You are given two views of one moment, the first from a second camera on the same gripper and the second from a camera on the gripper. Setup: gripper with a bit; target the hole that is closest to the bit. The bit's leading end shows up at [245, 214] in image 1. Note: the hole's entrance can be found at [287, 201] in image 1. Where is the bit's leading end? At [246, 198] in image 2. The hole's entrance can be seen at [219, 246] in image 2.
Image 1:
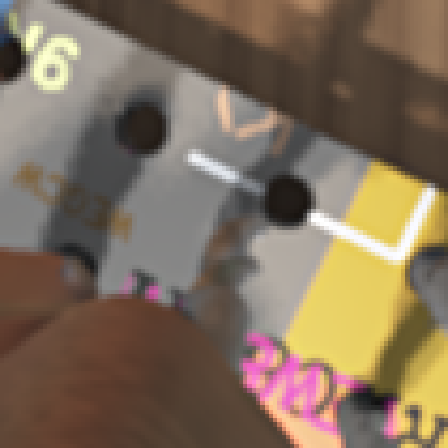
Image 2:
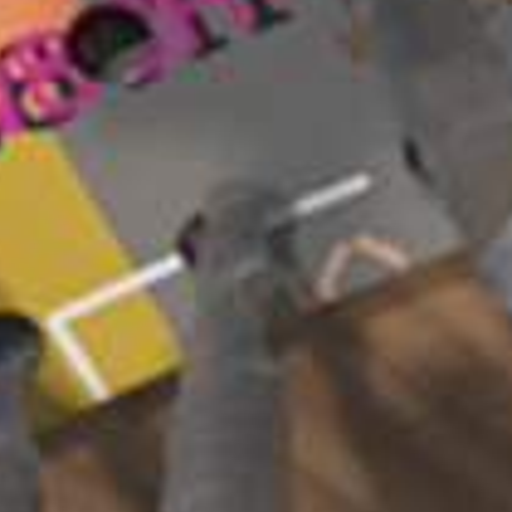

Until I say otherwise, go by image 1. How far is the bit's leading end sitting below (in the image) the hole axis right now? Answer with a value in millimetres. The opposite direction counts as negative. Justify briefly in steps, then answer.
Leading end at [245, 214], hole at [287, 201]
Gap along the axis ≈ 2.2 mm
Pushed straight in, it lands at [245, 213]
Its miss has a component of 12.2 px down in the image
Scale that way ≈ 4.62 px/mm
Offset = 12.2 / 4.62 = 2.6 mm
Answer: 2.6
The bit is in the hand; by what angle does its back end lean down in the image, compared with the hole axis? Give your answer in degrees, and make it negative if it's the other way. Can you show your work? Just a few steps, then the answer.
Leading end at [245, 214]
50 mm back along its center line: [225, 285]
If it were straight, that would be at [233, 233]
The difference has a component of 53.4 px down in the image
At about 5.72 px/mm, that's 53.4 / 5.72 = 9.3 mm
Its back end leans asin(9.3 / 50) = 11° that way, so its leading end points up in the image
Answer: 11
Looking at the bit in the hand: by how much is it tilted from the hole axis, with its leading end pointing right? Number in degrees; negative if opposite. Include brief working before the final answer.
Leading end at [245, 214]
50 mm back along its center line: [225, 285]
If it were straight, that would be at [233, 233]
The difference has a component of 8.5 px left
At about 5.79 px/mm, that's 8.5 / 5.79 = 1.5 mm
Its back end leans asin(1.5 / 50) = 2° that way, so its leading end points right
Answer: 2
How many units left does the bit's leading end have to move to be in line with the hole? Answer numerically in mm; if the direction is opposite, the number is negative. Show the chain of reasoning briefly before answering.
Leading end at [245, 214], hole at [287, 201]
Gap along the axis ≈ 2.2 mm
Pushed straight in, it lands at [245, 213]
Its miss has a component of 41.8 px left
Scale that way ≈ 4.66 px/mm
Offset = 41.8 / 4.66 = 9.0 mm
Answer: -9.0
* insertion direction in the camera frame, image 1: [0.02, 0.12, 0.99]
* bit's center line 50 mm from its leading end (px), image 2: [237, 344]
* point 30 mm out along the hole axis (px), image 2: [240, 357]
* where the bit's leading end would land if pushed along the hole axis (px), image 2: [245, 192]
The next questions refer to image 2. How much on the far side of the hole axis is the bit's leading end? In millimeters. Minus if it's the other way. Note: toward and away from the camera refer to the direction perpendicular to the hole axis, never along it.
-7.8
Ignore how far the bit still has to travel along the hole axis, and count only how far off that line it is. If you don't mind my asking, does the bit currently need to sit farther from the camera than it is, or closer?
farther
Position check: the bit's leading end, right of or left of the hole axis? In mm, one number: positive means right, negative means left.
5.2
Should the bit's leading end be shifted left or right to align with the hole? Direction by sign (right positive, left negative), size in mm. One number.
-5.2
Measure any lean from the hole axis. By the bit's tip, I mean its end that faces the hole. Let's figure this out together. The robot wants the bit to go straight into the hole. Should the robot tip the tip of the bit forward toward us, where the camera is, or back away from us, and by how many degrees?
Forward toward us, 9 degrees.
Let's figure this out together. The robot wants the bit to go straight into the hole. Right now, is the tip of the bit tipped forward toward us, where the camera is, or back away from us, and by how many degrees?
Back away from us, 9 degrees.
